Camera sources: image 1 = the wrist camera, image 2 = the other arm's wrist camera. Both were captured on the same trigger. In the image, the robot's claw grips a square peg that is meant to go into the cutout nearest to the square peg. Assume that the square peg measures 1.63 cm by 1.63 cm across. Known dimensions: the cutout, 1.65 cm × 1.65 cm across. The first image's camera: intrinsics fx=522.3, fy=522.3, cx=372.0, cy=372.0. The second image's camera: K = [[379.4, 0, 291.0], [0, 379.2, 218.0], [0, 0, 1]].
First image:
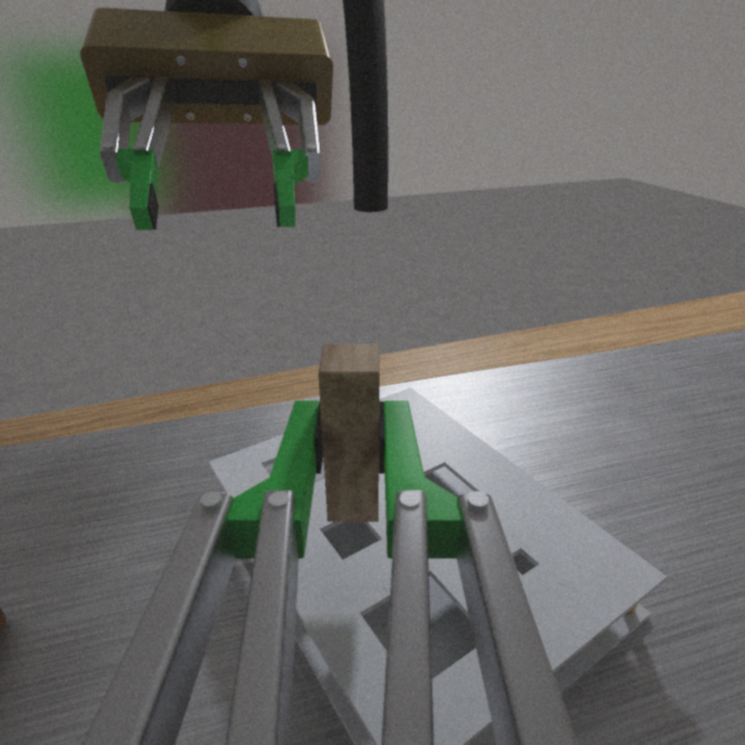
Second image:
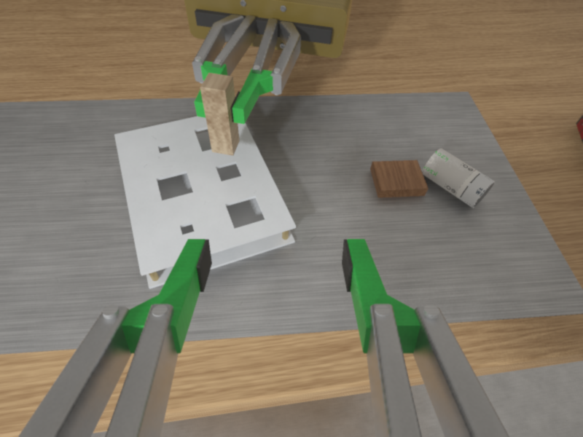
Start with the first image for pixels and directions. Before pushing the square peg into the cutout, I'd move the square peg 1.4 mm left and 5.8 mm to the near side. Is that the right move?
No. That move goes the wrong way. Twist the square peg 33.5° counterclockwise, as seen from its rear end. Move the square peg 1.4 mm left and 5.8 mm to the far side. Then slide it straight in.
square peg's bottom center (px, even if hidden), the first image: (353, 504)
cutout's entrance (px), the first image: (350, 533)
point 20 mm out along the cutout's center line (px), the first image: (349, 492)
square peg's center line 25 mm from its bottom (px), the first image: (352, 444)
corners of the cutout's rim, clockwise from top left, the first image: (319, 528), (357, 510), (382, 539), (342, 560)
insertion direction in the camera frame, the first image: [0.00, 0.86, 0.51]
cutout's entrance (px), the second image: (228, 171)
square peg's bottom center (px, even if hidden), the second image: (226, 146)
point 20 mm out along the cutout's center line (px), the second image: (225, 152)
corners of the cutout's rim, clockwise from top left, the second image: (215, 166), (235, 161), (242, 175), (221, 181)
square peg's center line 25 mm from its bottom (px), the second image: (222, 120)
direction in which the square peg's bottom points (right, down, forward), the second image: [-0.03, 0.59, 0.81]
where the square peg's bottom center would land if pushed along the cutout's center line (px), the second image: (228, 165)
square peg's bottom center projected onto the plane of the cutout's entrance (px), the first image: (354, 546)
